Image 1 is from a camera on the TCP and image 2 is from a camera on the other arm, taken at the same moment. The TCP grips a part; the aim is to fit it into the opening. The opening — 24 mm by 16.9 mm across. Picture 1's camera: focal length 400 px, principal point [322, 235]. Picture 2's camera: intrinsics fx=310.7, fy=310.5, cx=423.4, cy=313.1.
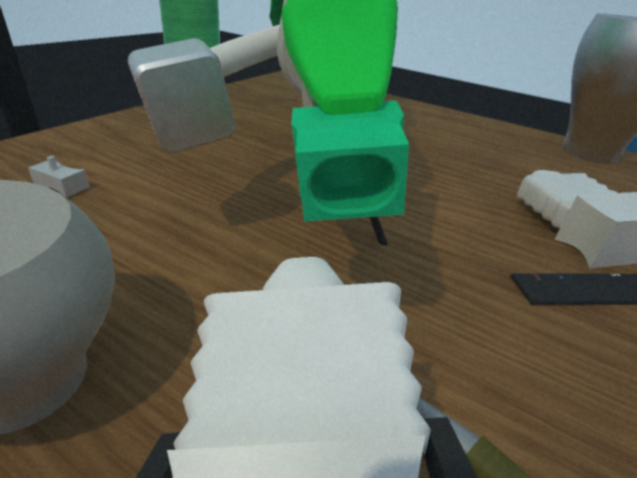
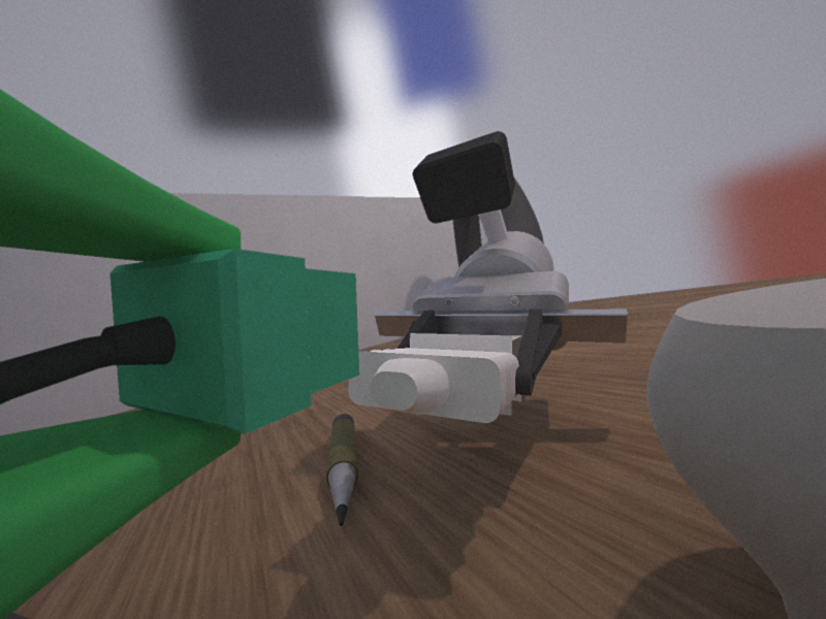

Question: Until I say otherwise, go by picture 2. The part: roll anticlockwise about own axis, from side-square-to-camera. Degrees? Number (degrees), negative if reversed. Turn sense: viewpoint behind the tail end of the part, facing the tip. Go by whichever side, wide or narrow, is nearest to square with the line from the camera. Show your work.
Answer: Across its tip, its midline runs from [392, 408] to [393, 371]
Square to the camera, that would run from [397, 408] to [388, 372]
So it's rolled about 20° anticlockwise
Answer: 20
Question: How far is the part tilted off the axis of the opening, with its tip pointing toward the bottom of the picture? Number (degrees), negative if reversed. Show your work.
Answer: Tip at [393, 390]
50 mm back along its center line: [456, 371]
If it were straight, that would be at [456, 355]
The difference has a component of 14.9 px toward the bottom of the picture
At about 2.5 px/mm, that's 14.9 / 2.5 = 6.0 mm
Its tail end leans asin(6.0 / 50) = 7° that way, so its tip points toward the top of the picture
Answer: -7
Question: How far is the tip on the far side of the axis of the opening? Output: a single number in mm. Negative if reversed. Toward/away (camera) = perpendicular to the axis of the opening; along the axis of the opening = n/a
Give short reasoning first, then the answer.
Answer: Picture 2: tip at [393, 390], opening at [307, 324]
Picture 1: tip at [303, 268], opening at [353, 185]
Let g be the gap along the axis, d the offset away from picture 2's camera, and s the offset downward in picture 2
s ≈ 21.7 mm
In picture 2 it looks 18.7 mm out along the axis: 0.72 g - 0.68 d + 0.13 s = 18.7
In picture 1 it looks -17.5 mm across the axis (right is positive): 0.92 d - 0.4 s = -17.5
Solving: g = 13.0 mm, d = -9.6 mm
Answer: -9.6
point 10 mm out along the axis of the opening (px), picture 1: [356, 205]
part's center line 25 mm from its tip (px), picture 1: [303, 349]
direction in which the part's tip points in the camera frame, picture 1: [-0.03, -0.71, 0.70]
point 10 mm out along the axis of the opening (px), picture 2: [335, 320]
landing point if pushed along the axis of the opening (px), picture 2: [363, 406]
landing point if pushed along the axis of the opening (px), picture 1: [304, 239]
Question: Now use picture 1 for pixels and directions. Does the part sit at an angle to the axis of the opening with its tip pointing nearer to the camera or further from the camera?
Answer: nearer
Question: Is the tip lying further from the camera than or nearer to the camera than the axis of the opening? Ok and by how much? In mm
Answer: 18.2 mm further
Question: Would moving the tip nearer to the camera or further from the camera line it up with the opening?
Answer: nearer
